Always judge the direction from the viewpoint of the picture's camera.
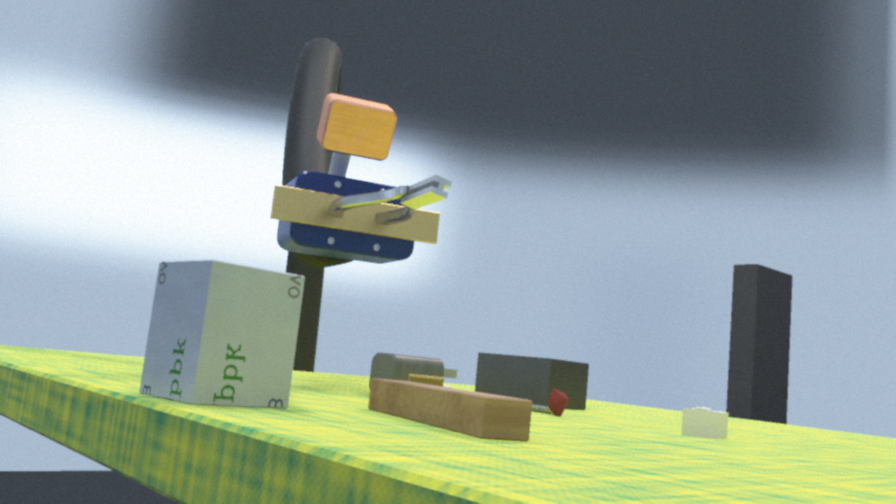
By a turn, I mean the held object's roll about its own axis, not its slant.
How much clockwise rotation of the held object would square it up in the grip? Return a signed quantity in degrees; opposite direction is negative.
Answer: -13
